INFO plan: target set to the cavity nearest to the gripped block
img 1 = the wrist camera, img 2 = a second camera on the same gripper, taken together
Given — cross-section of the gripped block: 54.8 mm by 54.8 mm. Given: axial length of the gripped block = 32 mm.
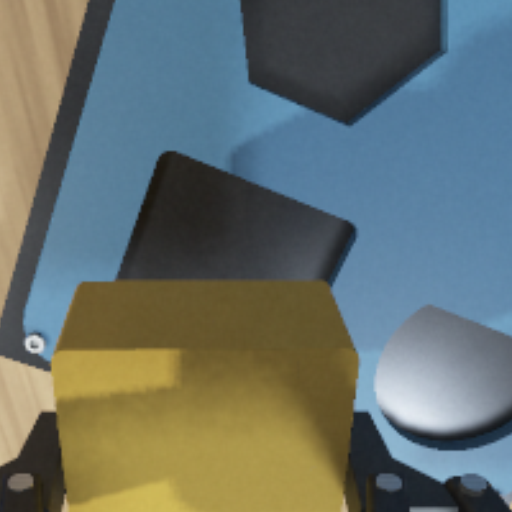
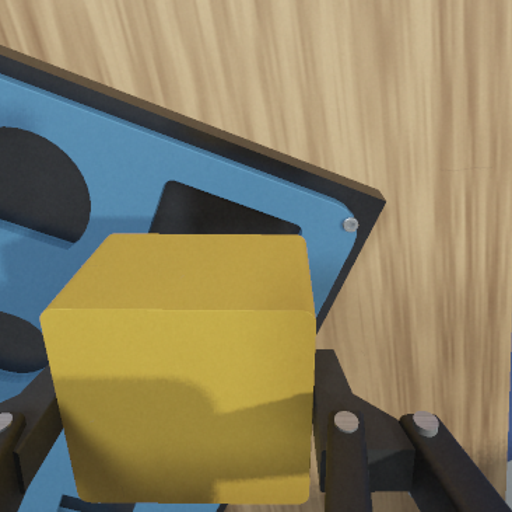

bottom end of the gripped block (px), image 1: (203, 392)
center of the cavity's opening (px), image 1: (223, 283)
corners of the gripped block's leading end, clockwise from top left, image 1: (73, 280), (331, 279), (312, 486), (93, 488)
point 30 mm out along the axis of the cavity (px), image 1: (226, 329)
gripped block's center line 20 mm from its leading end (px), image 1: (204, 440)
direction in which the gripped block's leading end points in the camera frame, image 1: [-0.02, -0.52, 0.85]
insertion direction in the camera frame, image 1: [0.00, -0.51, 0.86]
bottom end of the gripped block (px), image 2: (210, 318)
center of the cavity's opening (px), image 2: (213, 263)
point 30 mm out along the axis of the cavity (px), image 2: (201, 311)
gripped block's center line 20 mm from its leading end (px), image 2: (197, 371)
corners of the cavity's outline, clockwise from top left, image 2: (166, 177), (305, 227), (254, 337), (126, 297)
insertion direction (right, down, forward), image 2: [-0.01, -0.33, 0.94]
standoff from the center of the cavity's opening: 45.2 mm
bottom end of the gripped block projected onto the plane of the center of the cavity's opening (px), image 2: (226, 243)
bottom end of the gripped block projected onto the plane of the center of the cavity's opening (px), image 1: (203, 313)
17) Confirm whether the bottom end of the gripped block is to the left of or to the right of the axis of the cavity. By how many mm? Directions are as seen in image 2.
3.3 mm right
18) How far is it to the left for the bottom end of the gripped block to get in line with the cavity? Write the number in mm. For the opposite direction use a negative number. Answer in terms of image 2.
3.3
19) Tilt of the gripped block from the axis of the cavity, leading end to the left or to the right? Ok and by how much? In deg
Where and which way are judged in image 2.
1 degree right
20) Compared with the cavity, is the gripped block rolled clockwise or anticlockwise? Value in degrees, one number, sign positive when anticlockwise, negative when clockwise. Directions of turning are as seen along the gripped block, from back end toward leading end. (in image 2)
22
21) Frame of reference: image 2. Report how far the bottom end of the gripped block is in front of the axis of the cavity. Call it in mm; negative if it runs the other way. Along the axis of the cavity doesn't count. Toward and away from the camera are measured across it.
10.1
